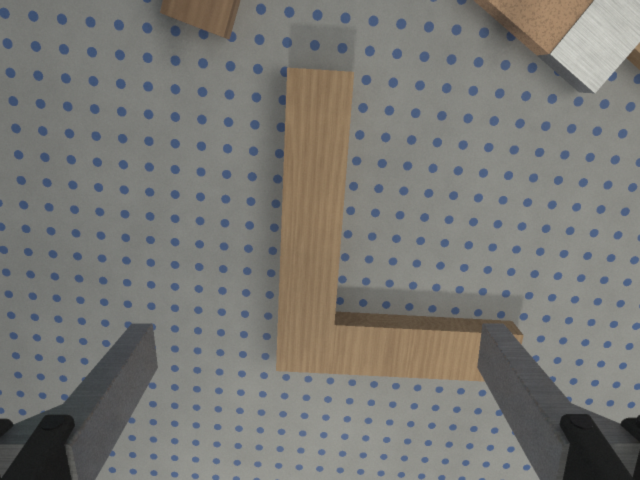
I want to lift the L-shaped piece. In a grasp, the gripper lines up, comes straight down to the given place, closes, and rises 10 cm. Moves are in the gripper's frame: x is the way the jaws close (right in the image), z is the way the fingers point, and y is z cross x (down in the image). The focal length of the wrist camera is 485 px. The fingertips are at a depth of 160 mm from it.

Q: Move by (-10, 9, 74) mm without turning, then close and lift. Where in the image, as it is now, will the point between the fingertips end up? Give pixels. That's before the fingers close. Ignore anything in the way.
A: (296, 281)

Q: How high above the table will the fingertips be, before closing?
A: 9 mm

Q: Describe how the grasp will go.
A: It's held firmly, and lifts cleanly.

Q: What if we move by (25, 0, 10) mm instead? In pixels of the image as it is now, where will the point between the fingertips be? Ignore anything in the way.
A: (389, 331)

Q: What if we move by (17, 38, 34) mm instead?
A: (359, 383)
